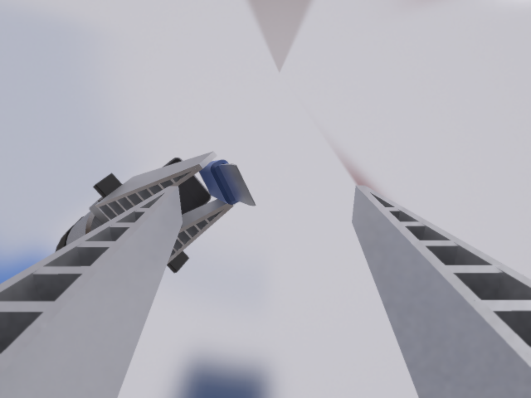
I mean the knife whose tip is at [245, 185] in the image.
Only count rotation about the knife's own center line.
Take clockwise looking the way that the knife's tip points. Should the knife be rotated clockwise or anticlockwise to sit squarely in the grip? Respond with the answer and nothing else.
clockwise
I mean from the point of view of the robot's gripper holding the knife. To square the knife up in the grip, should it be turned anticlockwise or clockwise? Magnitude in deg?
13° clockwise
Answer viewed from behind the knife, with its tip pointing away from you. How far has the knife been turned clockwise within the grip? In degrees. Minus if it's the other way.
-13
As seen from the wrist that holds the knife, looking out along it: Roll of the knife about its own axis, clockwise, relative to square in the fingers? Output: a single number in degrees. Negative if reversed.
-13
